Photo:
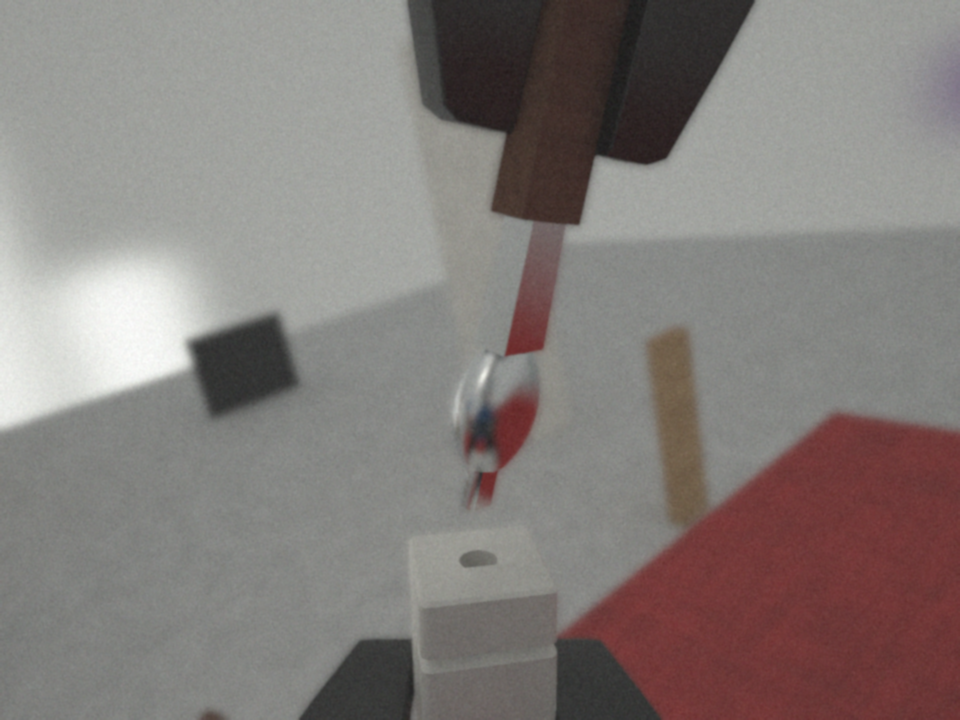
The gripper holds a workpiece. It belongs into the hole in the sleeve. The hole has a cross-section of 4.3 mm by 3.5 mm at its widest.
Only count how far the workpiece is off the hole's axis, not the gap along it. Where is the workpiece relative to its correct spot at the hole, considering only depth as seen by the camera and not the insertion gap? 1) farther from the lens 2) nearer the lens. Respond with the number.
1

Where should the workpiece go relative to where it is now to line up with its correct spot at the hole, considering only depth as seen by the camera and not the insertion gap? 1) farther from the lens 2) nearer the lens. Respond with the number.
2

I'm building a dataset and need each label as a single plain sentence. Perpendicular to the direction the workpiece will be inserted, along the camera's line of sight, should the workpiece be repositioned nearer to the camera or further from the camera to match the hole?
It should be repositioned nearer to the camera.

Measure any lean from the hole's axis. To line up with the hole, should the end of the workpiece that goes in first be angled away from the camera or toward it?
toward

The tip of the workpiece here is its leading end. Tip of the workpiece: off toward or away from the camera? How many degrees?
Away, 2°

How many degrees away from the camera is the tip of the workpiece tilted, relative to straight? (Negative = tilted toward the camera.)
2°

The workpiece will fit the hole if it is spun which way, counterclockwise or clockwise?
clockwise

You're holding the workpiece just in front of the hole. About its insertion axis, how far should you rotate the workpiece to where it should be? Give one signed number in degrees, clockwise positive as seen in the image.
+41°

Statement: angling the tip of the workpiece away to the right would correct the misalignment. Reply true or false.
true

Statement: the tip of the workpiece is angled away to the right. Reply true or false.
false

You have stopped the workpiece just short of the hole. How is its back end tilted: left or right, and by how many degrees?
Right, 12°
